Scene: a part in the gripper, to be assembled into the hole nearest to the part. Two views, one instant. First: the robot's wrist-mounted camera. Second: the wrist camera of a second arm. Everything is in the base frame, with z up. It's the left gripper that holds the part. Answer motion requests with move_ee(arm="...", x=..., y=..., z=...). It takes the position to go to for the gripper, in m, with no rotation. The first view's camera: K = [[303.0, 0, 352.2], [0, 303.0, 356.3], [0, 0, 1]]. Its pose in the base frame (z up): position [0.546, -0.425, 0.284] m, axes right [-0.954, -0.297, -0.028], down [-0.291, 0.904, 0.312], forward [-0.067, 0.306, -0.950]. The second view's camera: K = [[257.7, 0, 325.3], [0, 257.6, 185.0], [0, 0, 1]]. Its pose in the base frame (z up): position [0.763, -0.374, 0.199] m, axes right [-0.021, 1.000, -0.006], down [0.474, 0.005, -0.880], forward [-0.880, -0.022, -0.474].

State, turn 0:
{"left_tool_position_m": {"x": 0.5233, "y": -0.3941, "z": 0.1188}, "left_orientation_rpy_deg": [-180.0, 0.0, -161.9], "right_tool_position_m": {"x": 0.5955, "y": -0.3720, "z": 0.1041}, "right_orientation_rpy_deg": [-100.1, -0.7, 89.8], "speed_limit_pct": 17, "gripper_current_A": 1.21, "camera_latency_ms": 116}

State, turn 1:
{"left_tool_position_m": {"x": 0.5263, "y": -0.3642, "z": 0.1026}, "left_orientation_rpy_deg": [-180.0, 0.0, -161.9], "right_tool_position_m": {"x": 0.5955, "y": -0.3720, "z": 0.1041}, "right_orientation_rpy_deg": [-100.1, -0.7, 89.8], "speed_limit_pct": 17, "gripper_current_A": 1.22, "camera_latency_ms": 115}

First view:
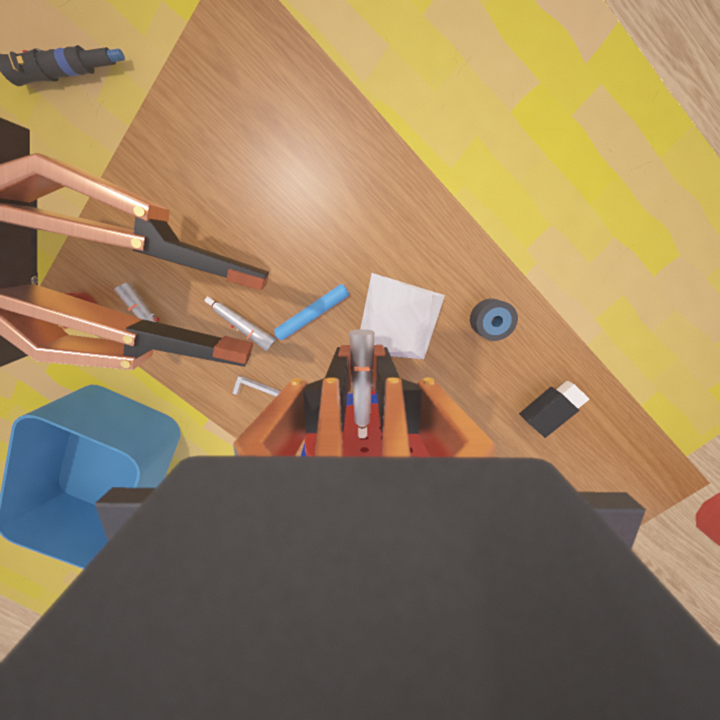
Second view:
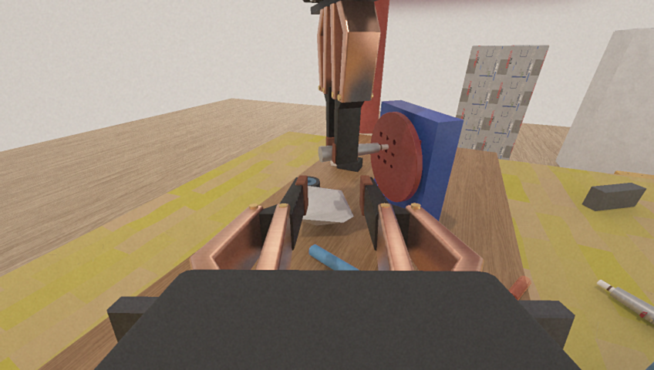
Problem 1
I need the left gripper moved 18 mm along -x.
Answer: move_ee(arm="left", x=0.5083, y=-0.3642, z=0.1026)
